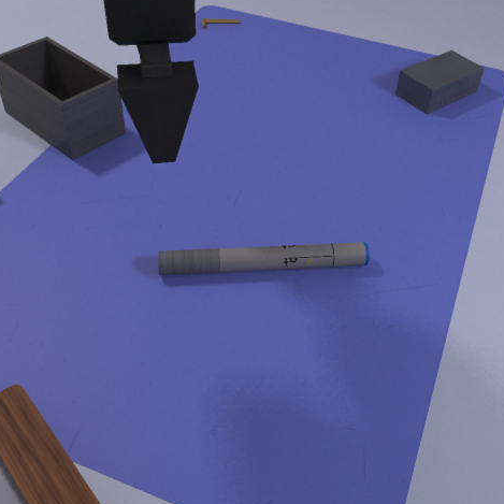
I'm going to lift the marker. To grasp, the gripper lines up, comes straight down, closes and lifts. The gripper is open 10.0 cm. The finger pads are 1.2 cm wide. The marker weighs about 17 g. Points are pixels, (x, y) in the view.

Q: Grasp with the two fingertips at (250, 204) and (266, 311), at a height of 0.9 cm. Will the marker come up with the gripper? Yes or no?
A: Yes
